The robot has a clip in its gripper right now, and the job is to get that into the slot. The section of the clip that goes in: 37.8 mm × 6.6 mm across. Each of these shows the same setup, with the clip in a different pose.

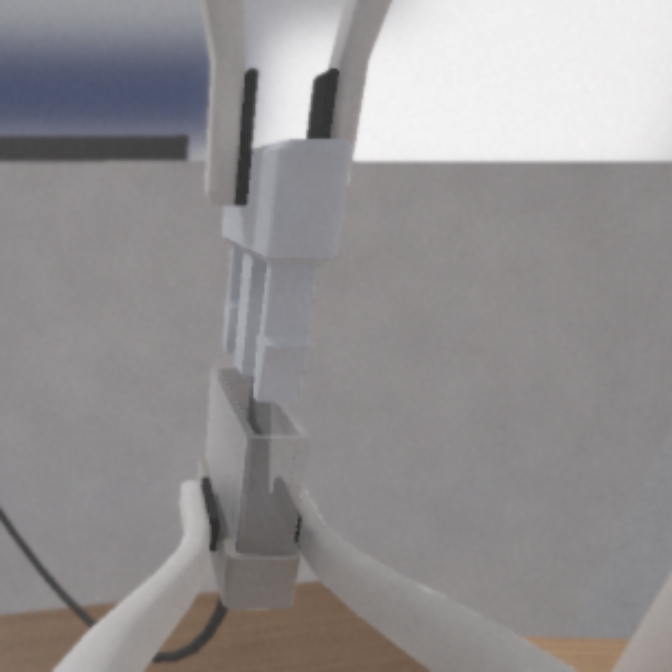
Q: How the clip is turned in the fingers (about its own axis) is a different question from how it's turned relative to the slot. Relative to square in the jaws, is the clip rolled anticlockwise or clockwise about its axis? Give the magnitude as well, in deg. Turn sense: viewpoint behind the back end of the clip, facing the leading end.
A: 0°
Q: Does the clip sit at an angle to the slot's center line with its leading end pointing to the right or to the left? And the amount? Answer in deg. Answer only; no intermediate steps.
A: 0°
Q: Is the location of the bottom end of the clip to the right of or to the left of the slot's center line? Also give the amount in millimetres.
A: 0.0 mm
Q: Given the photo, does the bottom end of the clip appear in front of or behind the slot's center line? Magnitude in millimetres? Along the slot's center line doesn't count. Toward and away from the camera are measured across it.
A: 0.0 mm
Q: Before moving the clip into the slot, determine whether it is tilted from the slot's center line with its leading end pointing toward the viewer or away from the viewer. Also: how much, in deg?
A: 0°

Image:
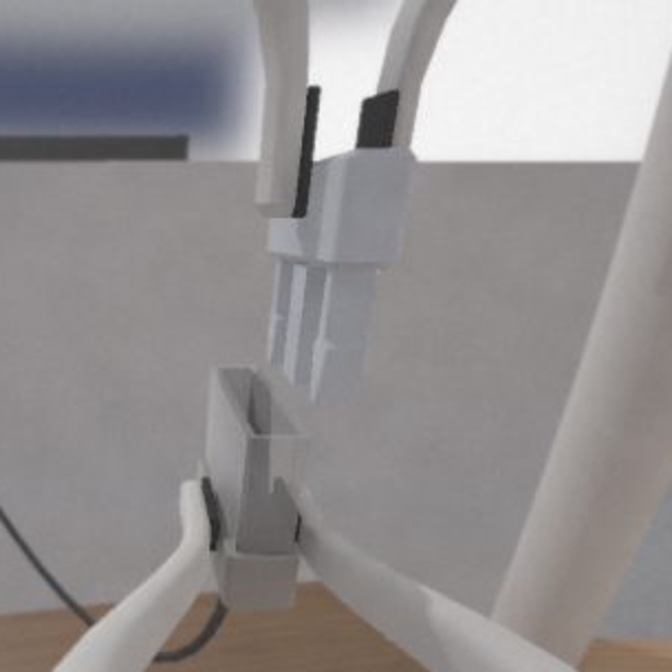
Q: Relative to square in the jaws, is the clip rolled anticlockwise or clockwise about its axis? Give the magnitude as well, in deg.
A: Clockwise, 15°
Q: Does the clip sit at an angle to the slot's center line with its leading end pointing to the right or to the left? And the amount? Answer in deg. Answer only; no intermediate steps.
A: Right, 1°
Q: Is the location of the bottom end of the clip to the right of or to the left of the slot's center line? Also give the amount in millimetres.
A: Right, 9.0 mm
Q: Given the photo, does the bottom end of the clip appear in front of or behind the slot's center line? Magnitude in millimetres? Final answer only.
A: Behind, 3.6 mm
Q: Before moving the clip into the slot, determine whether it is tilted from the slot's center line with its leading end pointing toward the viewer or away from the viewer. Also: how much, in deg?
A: Toward, 3°

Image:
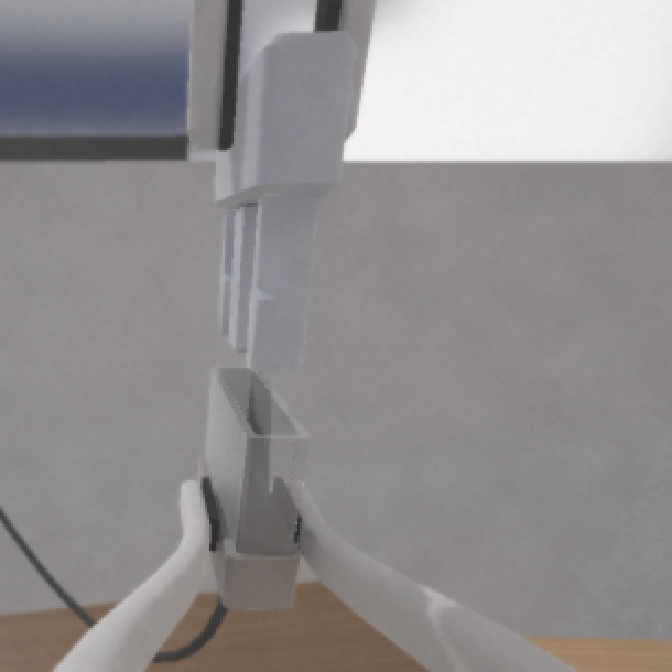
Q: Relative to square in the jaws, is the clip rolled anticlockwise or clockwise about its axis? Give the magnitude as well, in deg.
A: Anticlockwise, 3°
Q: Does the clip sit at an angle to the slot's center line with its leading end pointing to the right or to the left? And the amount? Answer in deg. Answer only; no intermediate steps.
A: Right, 2°
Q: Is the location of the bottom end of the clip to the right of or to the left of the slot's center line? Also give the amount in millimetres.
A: Left, 0.9 mm
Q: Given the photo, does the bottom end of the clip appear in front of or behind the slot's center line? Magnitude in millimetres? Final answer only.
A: In front, 12.8 mm
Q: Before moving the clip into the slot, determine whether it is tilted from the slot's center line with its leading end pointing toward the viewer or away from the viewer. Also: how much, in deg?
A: Toward, 4°

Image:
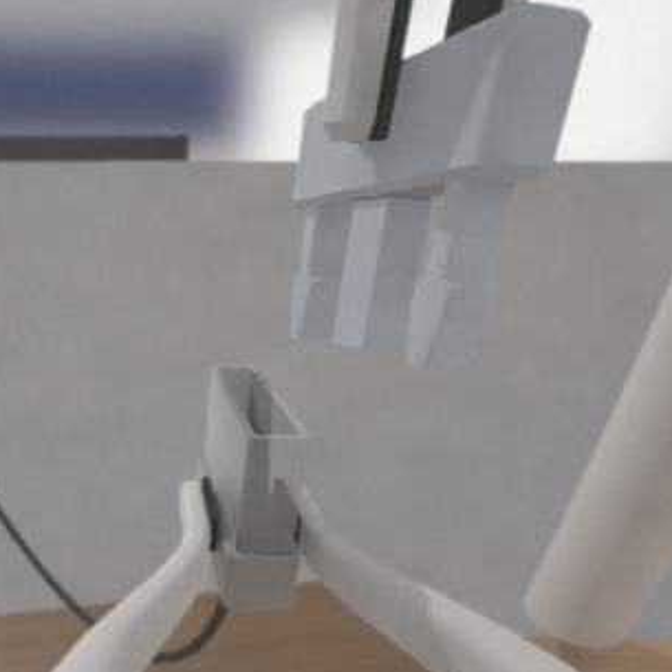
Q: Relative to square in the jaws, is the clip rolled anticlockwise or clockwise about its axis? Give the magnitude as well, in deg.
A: 0°
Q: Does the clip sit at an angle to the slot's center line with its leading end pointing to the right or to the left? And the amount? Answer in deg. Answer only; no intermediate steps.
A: 0°
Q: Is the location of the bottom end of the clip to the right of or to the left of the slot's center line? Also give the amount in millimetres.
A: Right, 16.6 mm
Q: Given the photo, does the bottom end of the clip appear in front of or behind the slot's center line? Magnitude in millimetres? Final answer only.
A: In front, 12.9 mm
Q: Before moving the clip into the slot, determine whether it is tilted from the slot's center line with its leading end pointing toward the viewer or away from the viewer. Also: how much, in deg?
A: Toward, 7°

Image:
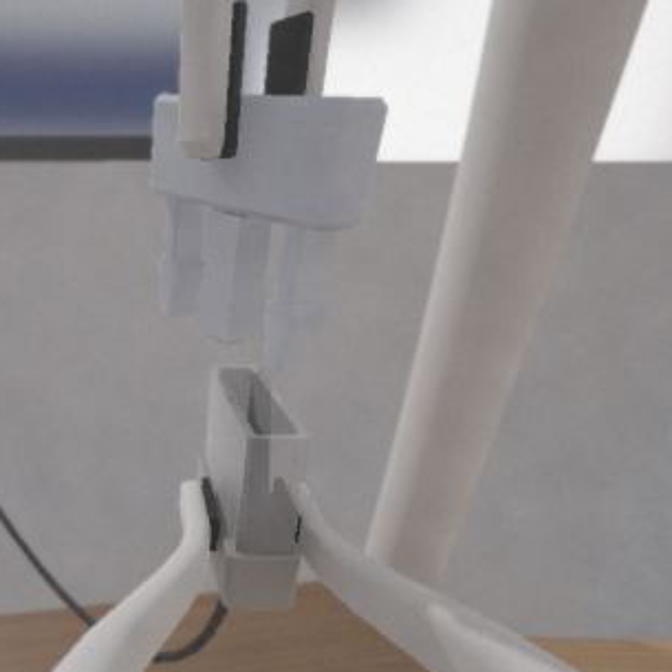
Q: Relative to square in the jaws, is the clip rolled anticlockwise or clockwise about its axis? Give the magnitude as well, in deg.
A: Anticlockwise, 1°
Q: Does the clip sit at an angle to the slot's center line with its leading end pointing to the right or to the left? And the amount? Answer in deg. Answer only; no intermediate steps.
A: Left, 2°
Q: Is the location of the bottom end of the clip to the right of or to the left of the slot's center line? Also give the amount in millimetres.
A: Left, 5.6 mm
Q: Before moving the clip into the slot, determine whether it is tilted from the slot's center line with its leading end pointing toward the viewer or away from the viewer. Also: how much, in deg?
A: Away, 6°

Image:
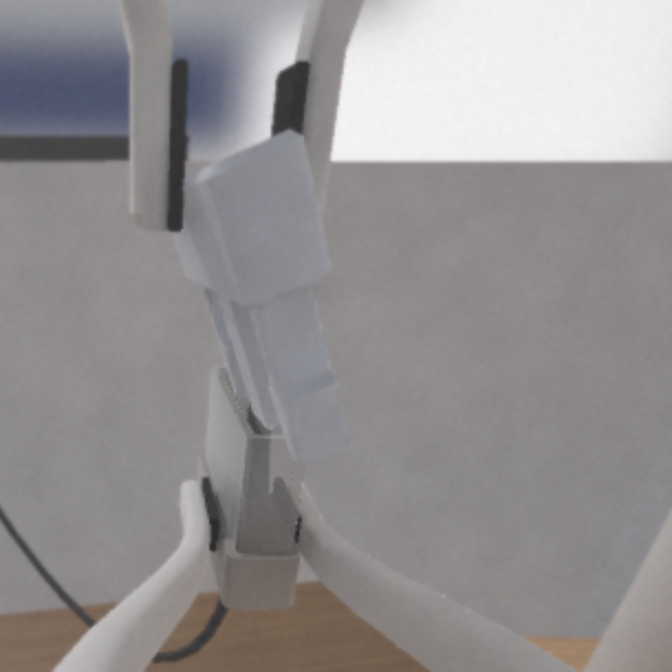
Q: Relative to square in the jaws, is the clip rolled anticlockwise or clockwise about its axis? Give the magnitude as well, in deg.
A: Clockwise, 1°
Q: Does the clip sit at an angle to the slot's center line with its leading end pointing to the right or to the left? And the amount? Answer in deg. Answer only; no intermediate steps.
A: Right, 21°
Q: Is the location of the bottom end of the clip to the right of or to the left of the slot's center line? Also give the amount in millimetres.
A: Right, 5.0 mm
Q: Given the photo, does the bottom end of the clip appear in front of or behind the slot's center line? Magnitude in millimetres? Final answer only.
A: In front, 21.3 mm

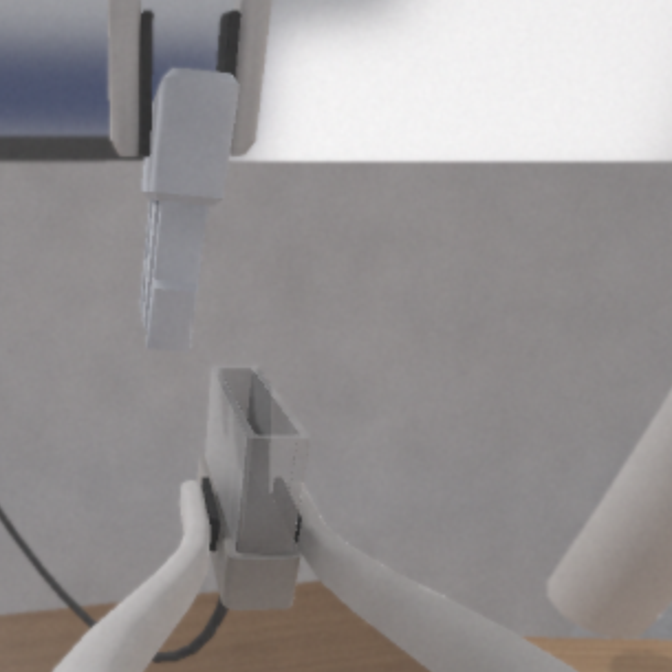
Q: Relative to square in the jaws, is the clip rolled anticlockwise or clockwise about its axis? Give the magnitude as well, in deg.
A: Clockwise, 2°
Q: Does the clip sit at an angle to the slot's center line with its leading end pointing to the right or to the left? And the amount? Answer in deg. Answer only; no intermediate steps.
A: Left, 5°
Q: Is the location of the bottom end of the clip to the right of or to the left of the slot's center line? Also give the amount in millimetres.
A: Left, 17.4 mm
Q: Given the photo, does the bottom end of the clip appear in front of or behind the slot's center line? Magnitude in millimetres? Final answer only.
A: Behind, 0.5 mm
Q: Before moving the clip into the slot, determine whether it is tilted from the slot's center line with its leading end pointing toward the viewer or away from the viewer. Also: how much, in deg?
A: Toward, 1°

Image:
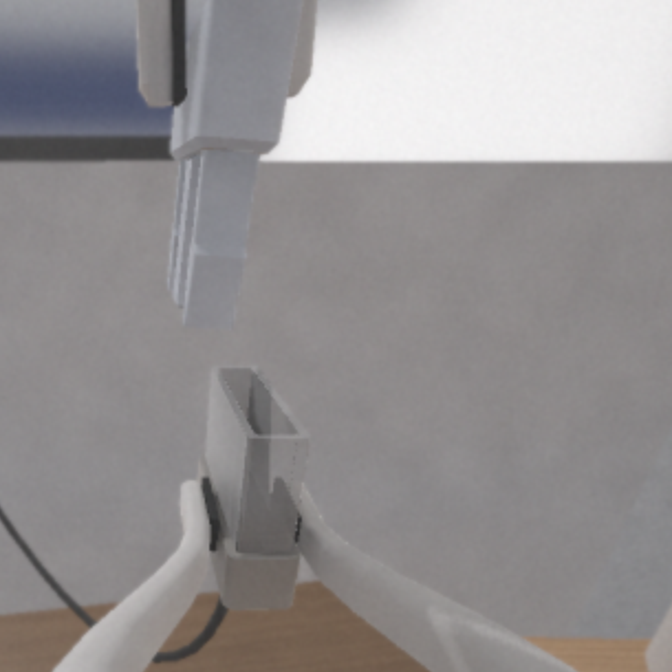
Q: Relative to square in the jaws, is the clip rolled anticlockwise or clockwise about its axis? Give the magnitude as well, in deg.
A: 0°
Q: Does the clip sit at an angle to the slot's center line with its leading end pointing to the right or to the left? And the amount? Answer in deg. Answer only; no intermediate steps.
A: Left, 4°
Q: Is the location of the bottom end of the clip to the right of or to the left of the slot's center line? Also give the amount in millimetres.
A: Left, 11.0 mm
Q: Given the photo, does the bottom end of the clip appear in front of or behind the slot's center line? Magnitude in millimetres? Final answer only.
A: In front, 9.9 mm
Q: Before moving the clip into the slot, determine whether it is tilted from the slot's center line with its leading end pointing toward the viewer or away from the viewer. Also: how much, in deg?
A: Toward, 1°
